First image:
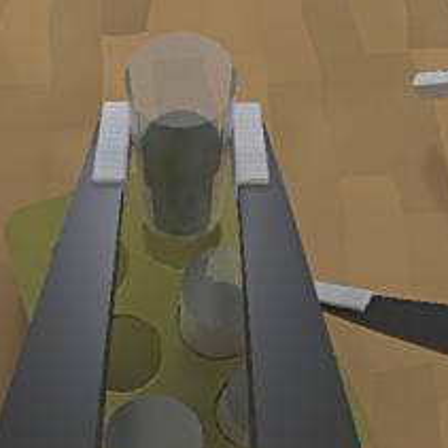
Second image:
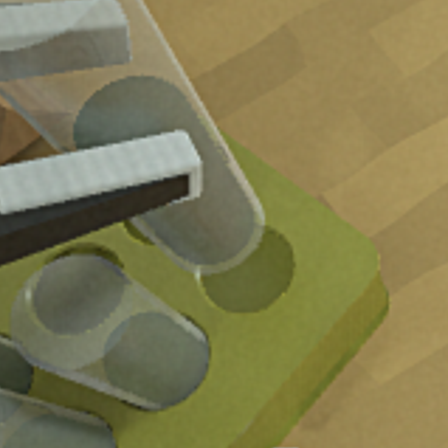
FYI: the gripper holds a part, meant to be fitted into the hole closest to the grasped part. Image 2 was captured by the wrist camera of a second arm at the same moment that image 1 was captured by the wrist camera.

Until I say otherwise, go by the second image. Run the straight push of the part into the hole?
Yes. It's lined up and straight, so slide it straight in.
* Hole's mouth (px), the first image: (182, 233)
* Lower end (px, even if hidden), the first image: (181, 206)
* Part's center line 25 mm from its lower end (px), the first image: (181, 167)
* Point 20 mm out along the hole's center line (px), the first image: (182, 208)
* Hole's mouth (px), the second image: (245, 267)
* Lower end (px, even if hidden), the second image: (214, 228)
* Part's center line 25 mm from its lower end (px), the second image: (163, 163)
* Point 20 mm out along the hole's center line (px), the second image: (216, 231)
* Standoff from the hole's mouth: 21 mm
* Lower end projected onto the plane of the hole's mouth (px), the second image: (245, 266)
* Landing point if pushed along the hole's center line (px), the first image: (181, 233)
